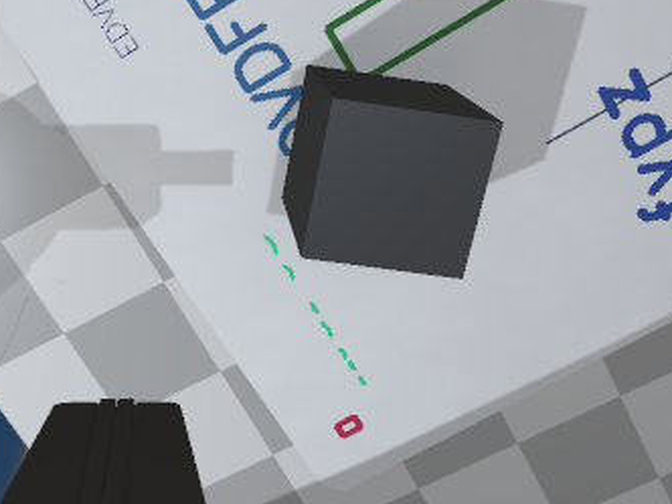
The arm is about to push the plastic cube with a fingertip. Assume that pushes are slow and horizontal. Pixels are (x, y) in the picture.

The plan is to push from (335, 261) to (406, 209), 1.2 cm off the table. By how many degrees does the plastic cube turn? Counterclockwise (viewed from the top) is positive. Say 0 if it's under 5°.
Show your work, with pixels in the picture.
In the picture, it goes mostly right.
The center of mass is at (379, 164). Projected to the push's height, it's at (370, 152).
The push's line passes below the center of mass.
Pushing right, below the center of mass, turns it counterclockwise.
Answer: 19
